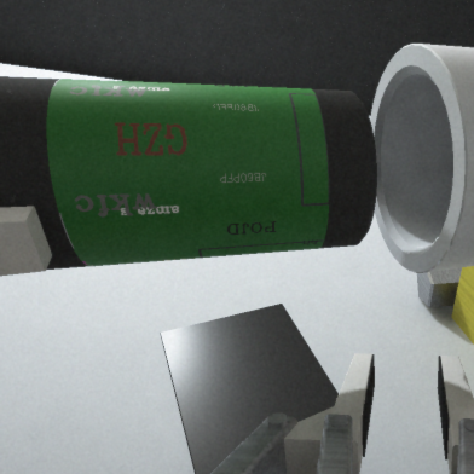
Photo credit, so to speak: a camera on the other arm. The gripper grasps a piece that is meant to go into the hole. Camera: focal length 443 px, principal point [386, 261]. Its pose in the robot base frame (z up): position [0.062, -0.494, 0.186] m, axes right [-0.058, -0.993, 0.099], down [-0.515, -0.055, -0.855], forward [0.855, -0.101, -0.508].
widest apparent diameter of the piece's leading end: 140 px
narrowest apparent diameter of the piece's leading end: 38 px
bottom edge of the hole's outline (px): [408, 247]
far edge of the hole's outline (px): [375, 166]
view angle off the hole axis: 65°
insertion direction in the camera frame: [0.92, -0.11, 0.37]
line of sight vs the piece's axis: 74°
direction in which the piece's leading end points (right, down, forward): [0.94, -0.09, 0.33]
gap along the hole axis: 11.1 mm
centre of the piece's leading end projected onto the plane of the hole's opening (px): [388, 169]

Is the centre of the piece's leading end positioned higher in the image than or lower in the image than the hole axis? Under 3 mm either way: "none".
none

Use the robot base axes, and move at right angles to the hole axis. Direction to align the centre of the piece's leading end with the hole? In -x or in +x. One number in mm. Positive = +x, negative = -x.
-10.8

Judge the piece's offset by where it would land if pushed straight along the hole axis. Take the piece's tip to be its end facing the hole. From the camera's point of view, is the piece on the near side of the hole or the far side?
The far side.

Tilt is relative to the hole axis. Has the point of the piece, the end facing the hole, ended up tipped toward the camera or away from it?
Toward the camera

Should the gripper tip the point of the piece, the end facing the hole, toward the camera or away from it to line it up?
Away from it

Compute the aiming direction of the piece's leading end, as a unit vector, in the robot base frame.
[0.27, -0.96, 0.00]

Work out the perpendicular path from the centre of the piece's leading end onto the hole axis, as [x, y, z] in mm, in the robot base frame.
[-10.8, -3.7, 5.5]

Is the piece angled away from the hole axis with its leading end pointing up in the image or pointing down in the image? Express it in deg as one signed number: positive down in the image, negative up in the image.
1

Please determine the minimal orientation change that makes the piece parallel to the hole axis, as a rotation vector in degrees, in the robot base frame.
[0, 0, 3]
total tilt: 3°
